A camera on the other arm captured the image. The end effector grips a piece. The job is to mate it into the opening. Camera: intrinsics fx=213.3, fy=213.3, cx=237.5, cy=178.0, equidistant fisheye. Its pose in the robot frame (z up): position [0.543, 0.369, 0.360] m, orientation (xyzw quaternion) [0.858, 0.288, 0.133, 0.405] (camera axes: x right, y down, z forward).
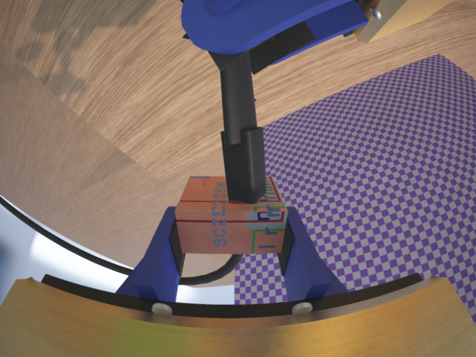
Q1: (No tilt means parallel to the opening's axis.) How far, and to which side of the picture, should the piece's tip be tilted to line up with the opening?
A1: 6° to the left
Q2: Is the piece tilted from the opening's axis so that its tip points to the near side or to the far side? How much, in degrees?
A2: 4° to the near side
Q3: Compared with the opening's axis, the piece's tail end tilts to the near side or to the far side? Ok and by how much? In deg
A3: 4° to the far side
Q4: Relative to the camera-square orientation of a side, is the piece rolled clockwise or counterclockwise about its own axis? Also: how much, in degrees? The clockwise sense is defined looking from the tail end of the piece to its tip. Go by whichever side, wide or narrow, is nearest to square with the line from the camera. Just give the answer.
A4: 31° clockwise
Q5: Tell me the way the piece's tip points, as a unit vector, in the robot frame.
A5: [0.59, -0.63, 0.51]
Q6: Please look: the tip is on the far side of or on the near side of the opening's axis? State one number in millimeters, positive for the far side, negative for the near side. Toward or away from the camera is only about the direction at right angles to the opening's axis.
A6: -10.3
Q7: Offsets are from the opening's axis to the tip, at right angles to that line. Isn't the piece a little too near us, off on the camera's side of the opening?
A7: Yes
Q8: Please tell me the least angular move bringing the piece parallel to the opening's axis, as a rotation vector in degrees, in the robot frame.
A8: [5, 0, -5]
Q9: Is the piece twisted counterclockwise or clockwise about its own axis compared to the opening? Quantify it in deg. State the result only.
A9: 33° clockwise
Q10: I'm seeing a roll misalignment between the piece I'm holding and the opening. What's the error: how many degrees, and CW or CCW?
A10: 33° CW
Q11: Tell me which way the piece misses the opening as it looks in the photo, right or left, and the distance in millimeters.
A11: Right, 1.5 millimeters
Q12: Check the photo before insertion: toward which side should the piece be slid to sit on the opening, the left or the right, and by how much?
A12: The left, 1.5 mm
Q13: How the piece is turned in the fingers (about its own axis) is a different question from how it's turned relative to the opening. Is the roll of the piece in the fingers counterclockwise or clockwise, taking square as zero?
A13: Clockwise
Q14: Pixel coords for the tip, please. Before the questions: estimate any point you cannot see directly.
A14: [247, 195]
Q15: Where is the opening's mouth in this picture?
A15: [243, 195]
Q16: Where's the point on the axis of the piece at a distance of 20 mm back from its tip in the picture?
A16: [242, 133]
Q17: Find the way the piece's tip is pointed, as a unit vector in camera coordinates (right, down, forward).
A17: [0.09, 0.94, 0.34]
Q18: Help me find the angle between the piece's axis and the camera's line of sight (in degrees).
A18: 65
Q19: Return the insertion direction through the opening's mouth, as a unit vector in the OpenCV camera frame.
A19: [-0.01, 0.91, 0.40]
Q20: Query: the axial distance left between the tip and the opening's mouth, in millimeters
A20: 5.6
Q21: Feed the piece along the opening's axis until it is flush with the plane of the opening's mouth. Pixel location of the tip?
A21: [247, 210]
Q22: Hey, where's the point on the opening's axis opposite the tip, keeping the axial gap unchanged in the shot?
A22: [243, 182]
